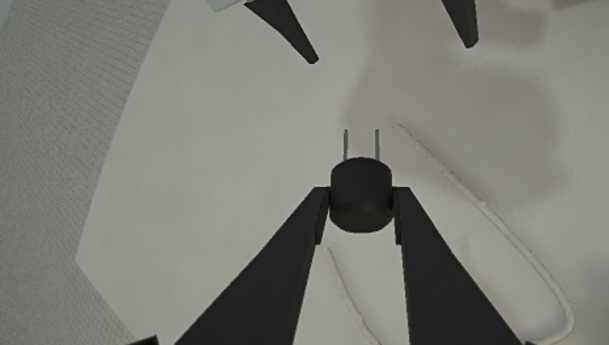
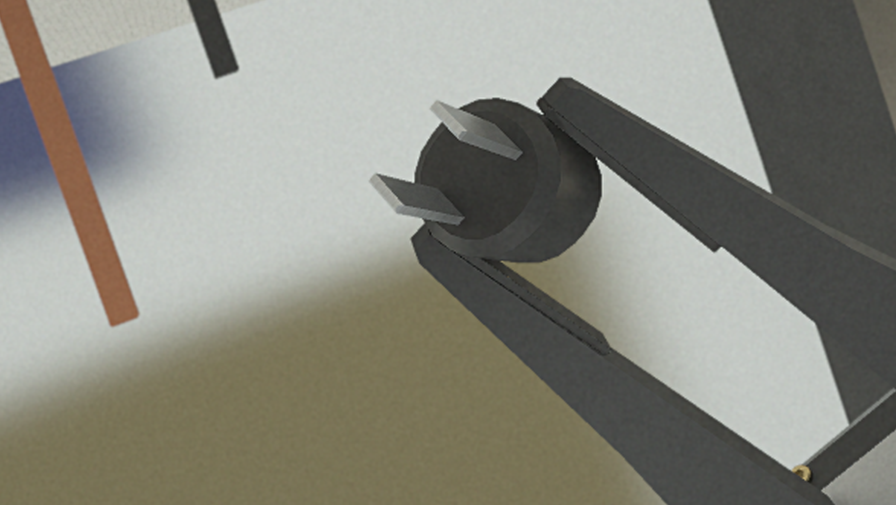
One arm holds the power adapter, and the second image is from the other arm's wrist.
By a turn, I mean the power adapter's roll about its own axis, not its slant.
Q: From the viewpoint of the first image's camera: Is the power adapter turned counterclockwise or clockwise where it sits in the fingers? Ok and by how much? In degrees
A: 1.3° clockwise
